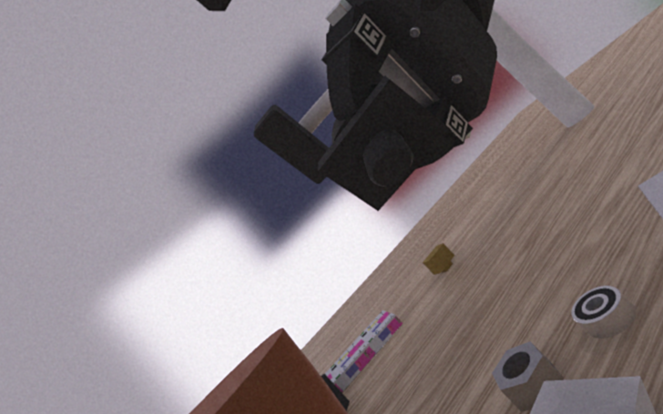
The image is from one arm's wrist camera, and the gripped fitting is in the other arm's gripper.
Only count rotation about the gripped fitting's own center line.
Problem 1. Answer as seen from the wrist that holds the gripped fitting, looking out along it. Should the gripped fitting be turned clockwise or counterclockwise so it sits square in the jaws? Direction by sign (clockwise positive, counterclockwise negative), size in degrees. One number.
-5
